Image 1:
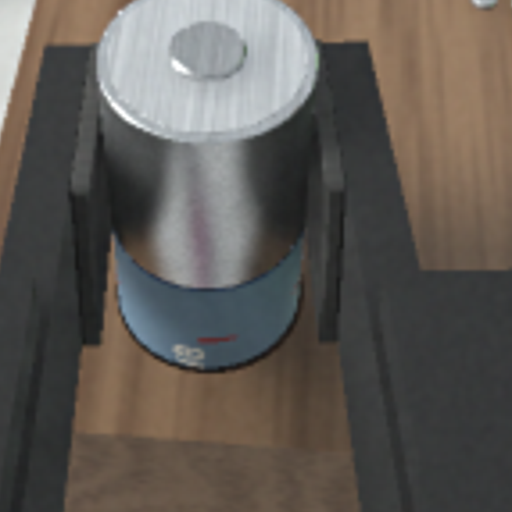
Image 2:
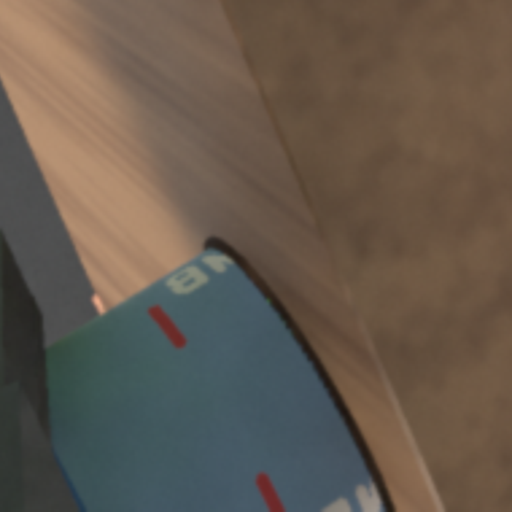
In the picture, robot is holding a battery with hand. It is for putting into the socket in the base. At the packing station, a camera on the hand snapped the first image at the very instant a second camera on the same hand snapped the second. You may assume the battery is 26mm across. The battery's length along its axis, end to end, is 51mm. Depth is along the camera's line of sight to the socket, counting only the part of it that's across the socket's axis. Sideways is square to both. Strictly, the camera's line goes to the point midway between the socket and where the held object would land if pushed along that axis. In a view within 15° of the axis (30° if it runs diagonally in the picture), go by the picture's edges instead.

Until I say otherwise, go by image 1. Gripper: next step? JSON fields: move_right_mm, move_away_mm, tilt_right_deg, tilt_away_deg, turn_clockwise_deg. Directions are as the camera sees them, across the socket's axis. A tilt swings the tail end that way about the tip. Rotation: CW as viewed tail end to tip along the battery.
{"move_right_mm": 0.2, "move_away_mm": 0.0, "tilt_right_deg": 0, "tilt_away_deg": 0, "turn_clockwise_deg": 0}
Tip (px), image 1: [208, 287]
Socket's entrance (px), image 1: [210, 288]
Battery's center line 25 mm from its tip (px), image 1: [208, 183]
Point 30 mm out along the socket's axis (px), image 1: [209, 162]
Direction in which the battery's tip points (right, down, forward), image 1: [-0.01, 0.71, 0.71]
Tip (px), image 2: [298, 403]
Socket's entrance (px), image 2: [299, 398]
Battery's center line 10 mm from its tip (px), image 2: [191, 472]
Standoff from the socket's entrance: 0.0002 m
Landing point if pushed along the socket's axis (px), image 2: [300, 401]
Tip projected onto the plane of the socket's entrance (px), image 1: [208, 288]
